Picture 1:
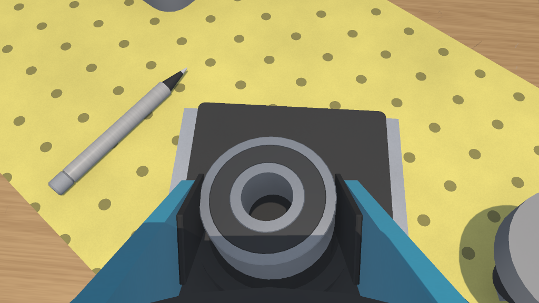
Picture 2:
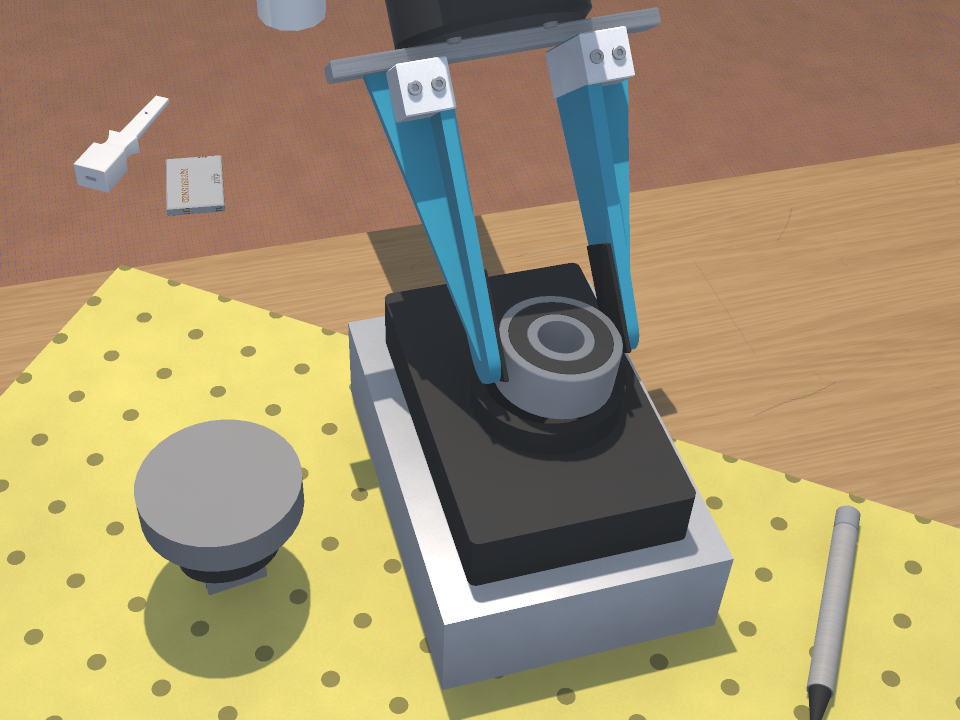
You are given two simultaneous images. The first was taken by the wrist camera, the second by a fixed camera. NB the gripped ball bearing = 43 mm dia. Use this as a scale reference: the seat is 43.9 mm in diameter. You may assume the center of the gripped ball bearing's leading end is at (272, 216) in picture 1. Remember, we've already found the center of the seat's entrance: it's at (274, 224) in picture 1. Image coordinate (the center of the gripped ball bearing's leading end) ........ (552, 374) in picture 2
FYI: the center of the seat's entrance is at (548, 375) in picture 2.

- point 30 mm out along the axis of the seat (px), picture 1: (275, 188)
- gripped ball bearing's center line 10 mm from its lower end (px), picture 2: (557, 354)
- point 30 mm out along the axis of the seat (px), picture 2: (554, 313)
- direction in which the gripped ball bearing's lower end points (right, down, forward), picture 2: [-0.12, 0.73, 0.68]
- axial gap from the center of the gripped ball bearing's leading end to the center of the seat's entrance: 2 mm
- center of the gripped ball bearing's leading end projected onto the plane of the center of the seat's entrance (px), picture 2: (552, 378)
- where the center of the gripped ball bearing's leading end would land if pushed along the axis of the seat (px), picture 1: (272, 218)

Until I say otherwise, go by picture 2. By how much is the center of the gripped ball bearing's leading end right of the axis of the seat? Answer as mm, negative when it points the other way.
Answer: 2

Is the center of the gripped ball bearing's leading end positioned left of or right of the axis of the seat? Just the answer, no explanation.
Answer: right

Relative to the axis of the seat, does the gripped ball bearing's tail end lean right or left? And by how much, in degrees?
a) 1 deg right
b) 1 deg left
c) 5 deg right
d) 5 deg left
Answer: c

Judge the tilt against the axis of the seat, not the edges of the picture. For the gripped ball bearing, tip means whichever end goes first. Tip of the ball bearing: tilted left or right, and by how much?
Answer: Left by 5°

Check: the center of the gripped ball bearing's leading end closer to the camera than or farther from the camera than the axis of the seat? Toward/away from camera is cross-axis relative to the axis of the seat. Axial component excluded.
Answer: closer

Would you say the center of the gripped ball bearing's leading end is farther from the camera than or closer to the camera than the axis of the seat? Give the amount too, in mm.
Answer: 2 mm closer

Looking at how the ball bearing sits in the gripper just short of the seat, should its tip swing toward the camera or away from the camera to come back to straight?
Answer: Its tip should swing 3° away from the camera.

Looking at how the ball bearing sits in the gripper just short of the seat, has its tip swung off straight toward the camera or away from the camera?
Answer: Its tip has swung 3° toward the camera.

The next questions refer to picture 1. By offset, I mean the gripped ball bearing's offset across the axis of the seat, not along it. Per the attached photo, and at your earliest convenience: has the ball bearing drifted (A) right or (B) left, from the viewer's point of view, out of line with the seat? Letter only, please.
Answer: B

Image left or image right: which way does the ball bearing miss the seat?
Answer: Image left
